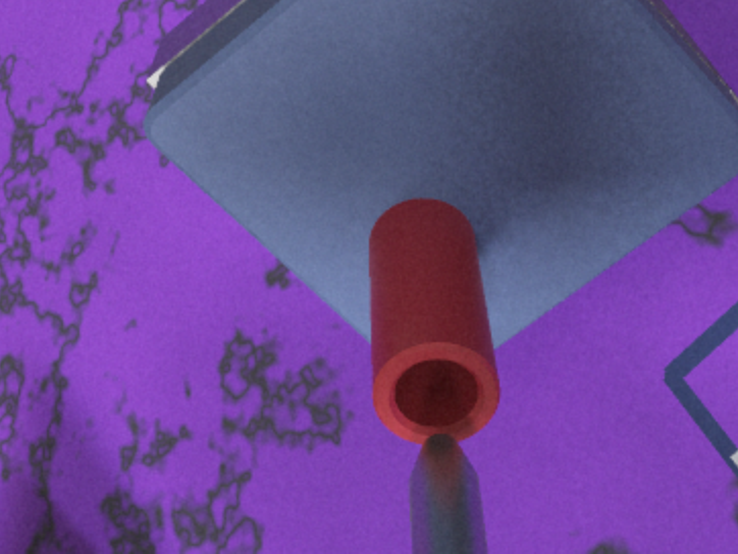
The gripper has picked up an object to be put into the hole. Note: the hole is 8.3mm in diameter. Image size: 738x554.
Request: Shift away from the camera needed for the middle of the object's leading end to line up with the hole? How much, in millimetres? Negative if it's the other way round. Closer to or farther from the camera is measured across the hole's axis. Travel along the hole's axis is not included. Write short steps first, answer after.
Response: Tip at (440, 448), hole at (436, 398)
Gap along the axis ≈ 2.8 mm
Pushed straight in, it lands at (438, 424)
Its miss has a component of 26.1 px away from the camera
Scale that way ≈ 8.11 px/mm
Offset = 26.1 / 8.11 = 3.2 mm
Answer: -3.2
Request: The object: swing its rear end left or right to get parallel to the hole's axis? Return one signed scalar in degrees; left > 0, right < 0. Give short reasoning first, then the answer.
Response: Tip at (440, 448)
10 mm back along its center line: (449, 543)
If it were straight, that would be at (449, 543)
The difference has a component of 0.0 px left
At about 11.39 px/mm, that's 0.0 / 11.39 = 0.0 mm
Its rear end leans asin(0.0 / 10) = 0° that way
Answer: 0
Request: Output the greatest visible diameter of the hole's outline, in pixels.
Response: 85 px
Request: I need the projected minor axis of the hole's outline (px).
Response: 68 px
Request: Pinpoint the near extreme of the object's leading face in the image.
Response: (438, 433)
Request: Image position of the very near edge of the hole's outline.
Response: (433, 363)
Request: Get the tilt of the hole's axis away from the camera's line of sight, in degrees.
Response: 45°
